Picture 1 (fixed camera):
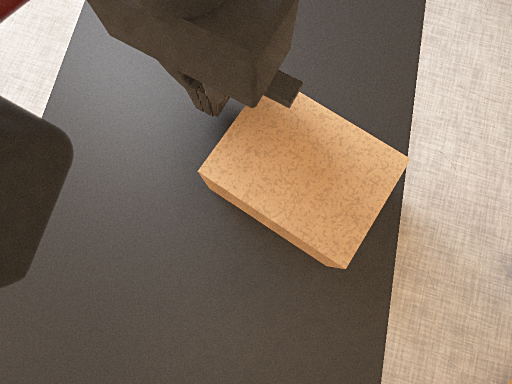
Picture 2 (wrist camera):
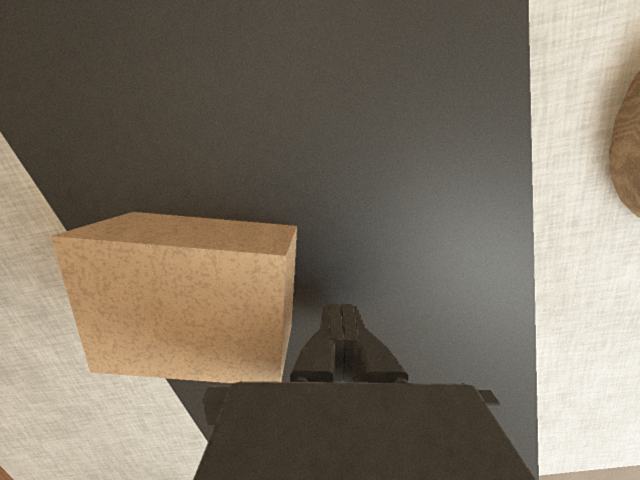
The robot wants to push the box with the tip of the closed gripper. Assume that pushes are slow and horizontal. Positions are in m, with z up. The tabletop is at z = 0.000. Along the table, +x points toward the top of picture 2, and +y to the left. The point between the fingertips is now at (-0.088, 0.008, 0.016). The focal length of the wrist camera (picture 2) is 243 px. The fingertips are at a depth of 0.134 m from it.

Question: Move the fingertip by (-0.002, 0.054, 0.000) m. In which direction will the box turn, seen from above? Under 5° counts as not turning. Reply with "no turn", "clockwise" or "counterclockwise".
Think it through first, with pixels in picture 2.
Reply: The push goes from (339, 322) to (242, 324).
In picture 2, it goes mostly left.
The center of mass is at (201, 293). Projected to the push's height, it's at (206, 288).
The push's line passes below the center of mass.
Pushing left, below the center of mass, turns it clockwise.
Answer: clockwise

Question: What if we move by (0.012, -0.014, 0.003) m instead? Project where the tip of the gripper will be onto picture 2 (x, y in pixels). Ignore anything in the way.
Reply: (368, 307)
